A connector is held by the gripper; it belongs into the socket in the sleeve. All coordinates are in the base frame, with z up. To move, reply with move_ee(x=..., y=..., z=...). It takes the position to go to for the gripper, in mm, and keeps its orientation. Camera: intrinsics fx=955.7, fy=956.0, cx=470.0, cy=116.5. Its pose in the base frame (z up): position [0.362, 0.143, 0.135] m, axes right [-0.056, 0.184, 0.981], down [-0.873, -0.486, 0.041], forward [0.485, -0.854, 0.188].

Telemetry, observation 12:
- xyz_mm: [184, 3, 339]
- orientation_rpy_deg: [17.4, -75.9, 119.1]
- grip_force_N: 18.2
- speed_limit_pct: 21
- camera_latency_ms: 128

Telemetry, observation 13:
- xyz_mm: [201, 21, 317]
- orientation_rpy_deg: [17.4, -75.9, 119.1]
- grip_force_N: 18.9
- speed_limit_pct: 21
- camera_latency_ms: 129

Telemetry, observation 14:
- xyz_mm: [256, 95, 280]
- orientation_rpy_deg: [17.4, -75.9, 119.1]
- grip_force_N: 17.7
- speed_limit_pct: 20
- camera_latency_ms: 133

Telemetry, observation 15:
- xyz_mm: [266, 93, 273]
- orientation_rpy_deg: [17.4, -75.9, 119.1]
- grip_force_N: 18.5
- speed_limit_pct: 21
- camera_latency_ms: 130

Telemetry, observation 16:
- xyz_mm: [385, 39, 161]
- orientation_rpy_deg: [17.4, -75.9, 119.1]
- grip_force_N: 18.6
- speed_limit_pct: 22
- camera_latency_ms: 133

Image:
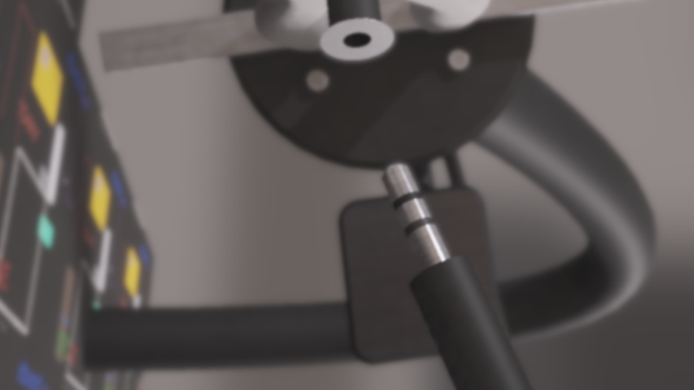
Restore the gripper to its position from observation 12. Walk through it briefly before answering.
Now at [385, 39, 161]
Move by [-201, -36, 178]
x: 385 - 201 = 184
y: 39 - 36 = 3
z: 161 + 178 = 339
=> move_ee(x=184, y=3, z=339)
